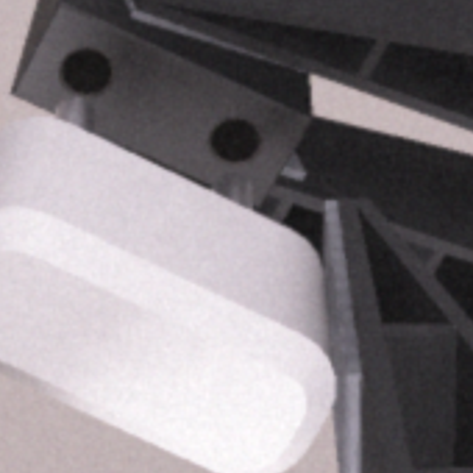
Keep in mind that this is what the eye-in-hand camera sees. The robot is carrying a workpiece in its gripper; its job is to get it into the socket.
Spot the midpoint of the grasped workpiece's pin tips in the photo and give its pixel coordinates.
(154, 151)
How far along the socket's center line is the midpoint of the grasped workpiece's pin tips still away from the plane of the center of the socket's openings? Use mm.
10.8 mm
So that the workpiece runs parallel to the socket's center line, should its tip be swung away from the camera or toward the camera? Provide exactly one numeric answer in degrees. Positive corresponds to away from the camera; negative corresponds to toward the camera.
-5
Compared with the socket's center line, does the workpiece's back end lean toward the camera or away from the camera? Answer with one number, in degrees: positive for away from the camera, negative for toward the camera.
-5
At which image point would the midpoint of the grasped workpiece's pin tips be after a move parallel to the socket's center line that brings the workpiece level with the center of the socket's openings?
(159, 106)
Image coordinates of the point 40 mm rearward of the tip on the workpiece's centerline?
(135, 337)
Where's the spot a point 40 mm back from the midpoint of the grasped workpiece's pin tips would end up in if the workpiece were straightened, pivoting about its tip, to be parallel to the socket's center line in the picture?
(129, 373)
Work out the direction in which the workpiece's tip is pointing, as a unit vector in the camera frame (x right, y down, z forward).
[-0.01, -0.26, 0.97]
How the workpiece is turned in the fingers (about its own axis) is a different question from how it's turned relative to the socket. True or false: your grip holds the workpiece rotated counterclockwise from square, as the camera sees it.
False
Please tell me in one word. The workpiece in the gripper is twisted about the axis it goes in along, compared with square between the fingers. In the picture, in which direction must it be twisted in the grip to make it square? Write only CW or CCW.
CCW
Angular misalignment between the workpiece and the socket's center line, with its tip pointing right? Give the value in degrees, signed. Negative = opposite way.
0
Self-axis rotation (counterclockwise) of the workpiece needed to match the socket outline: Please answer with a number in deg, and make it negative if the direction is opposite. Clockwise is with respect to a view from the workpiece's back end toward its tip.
+1
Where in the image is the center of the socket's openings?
(161, 108)
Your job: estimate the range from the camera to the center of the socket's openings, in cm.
20.1 cm
